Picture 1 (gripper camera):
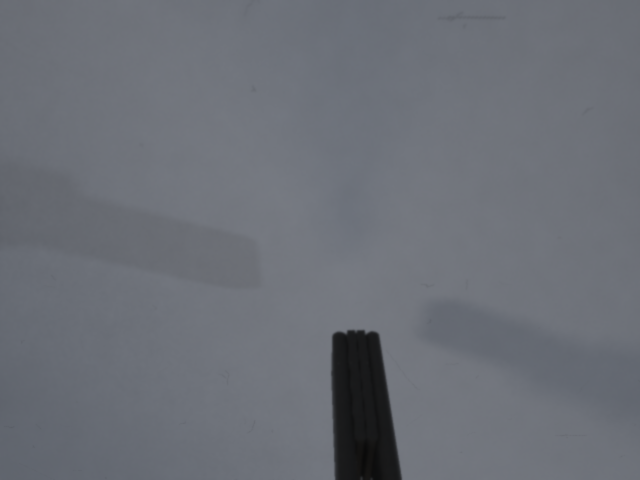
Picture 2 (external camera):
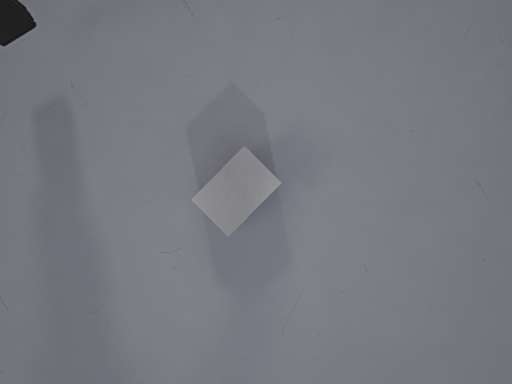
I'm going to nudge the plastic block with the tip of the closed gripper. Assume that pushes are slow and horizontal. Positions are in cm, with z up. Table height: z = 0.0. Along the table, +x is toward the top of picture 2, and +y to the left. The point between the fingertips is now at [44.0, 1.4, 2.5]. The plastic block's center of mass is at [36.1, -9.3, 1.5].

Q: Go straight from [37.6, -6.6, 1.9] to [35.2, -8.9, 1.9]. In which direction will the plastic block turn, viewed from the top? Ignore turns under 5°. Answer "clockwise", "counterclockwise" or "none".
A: counterclockwise
